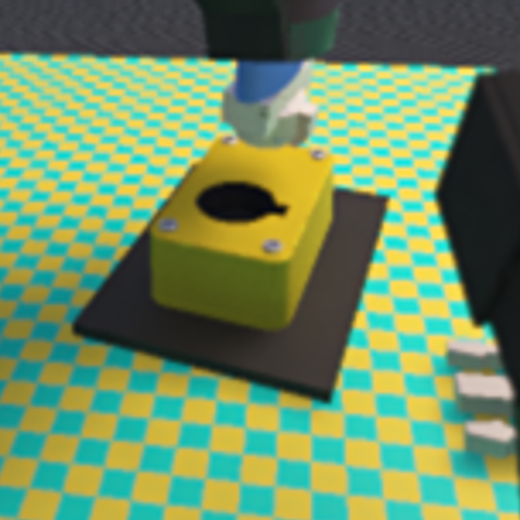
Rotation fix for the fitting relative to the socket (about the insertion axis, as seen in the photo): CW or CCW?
CCW

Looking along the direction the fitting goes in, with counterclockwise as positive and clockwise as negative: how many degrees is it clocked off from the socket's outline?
-8°

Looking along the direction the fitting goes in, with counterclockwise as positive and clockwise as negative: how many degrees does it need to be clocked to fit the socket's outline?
8°

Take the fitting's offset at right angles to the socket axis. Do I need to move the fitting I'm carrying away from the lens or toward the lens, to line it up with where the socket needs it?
I need to move it toward the lens.

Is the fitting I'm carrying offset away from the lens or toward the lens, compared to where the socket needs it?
It's offset away from the lens.

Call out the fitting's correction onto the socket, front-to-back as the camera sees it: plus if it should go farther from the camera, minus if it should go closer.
-20.6 mm

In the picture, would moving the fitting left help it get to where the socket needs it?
Yes

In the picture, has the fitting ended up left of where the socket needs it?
No

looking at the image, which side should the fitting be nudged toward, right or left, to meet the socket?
left

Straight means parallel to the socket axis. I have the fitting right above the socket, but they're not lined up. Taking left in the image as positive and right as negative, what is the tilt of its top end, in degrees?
-5°

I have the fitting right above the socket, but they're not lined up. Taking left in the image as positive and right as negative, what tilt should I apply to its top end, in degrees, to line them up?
5°

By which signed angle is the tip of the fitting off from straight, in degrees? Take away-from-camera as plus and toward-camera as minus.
+9°

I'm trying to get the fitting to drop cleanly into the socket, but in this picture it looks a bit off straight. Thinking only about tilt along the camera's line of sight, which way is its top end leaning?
Toward the camera

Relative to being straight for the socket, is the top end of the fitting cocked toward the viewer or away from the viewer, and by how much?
Toward the viewer, 9°
